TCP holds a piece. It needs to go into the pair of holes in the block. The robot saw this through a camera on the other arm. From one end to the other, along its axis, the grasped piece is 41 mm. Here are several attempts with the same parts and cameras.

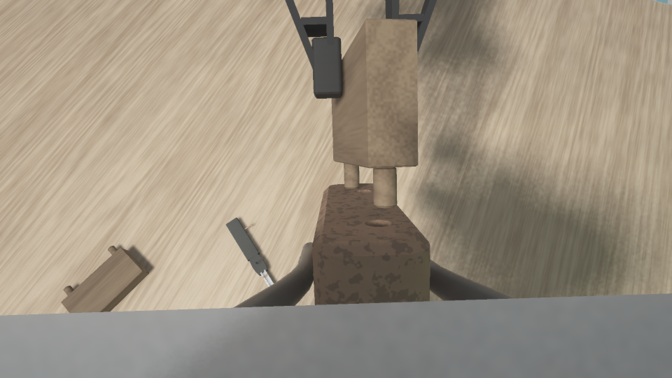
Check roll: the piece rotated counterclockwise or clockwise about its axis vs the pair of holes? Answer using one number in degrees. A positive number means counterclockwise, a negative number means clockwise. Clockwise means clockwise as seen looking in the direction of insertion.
8
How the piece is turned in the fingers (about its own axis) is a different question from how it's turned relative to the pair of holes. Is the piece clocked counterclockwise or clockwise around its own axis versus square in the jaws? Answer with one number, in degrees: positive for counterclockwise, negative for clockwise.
8
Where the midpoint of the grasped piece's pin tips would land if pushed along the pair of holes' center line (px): (365, 199)

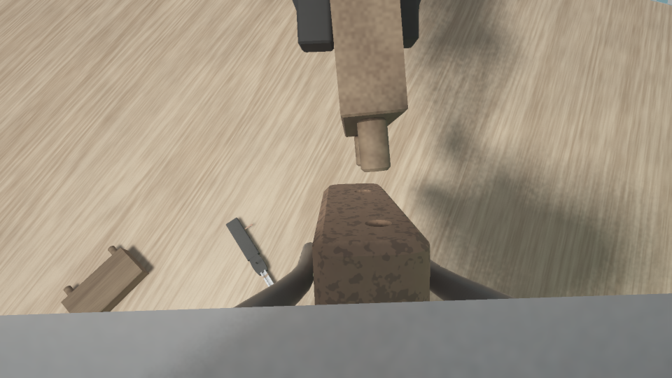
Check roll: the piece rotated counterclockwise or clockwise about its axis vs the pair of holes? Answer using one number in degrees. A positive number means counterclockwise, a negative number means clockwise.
-2
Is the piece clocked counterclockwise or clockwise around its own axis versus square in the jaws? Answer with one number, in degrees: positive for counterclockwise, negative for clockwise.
0
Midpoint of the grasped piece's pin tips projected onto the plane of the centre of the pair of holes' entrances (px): (370, 211)

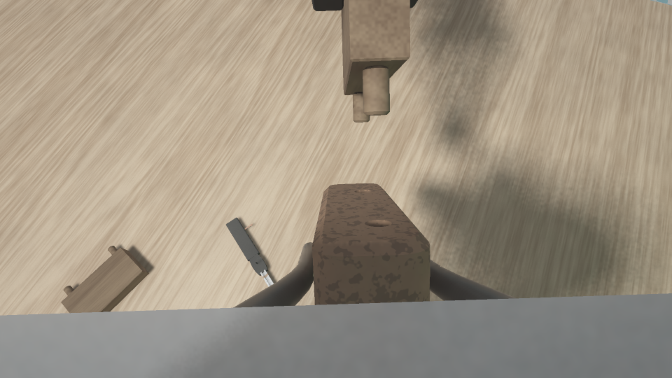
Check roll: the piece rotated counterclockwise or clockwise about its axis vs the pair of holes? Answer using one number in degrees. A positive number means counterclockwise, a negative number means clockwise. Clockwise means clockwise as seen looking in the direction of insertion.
0
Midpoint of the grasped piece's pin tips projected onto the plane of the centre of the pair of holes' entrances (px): (369, 203)

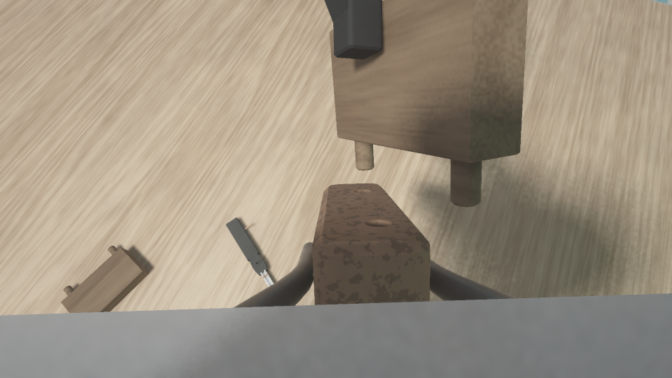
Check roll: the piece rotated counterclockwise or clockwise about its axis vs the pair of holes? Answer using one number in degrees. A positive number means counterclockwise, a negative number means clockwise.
22
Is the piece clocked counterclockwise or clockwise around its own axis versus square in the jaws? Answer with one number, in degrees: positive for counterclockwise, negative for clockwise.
0
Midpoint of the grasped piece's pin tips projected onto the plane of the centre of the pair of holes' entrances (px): (404, 210)

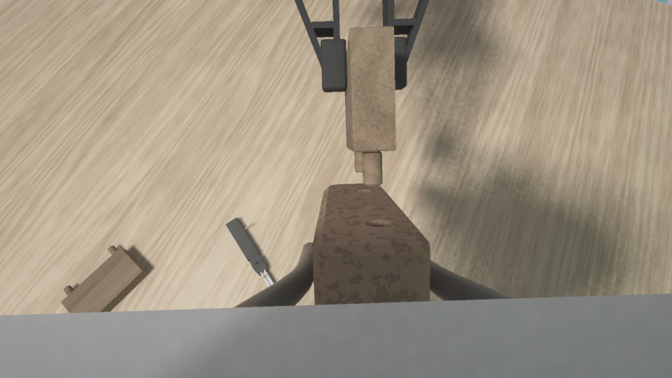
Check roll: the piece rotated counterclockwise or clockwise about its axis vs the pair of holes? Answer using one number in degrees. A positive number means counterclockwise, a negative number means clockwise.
0
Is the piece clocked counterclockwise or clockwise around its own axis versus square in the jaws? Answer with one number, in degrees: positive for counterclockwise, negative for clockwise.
0
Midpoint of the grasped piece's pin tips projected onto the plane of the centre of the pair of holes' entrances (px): (366, 190)

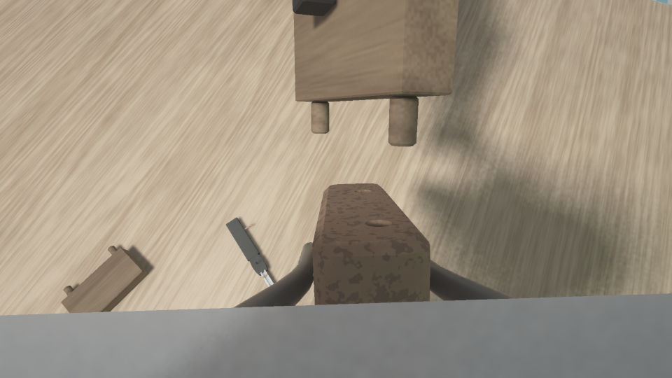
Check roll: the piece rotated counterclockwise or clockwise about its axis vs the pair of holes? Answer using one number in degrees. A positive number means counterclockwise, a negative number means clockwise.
25
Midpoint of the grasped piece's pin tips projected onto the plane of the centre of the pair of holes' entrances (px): (354, 209)

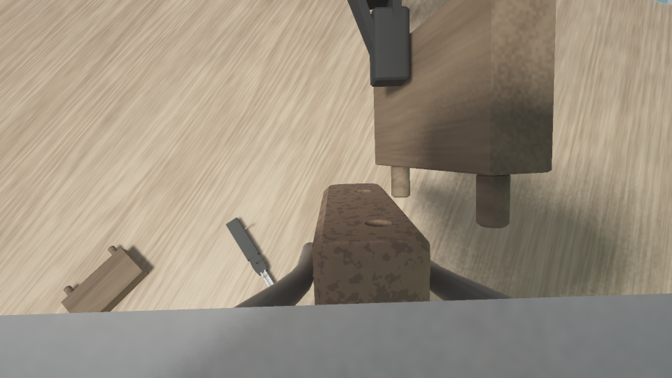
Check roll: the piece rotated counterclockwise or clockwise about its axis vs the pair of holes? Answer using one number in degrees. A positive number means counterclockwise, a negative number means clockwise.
12
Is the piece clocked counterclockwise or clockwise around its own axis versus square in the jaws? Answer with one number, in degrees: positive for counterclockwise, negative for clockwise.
12
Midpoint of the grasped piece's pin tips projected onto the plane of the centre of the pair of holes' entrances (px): (435, 213)
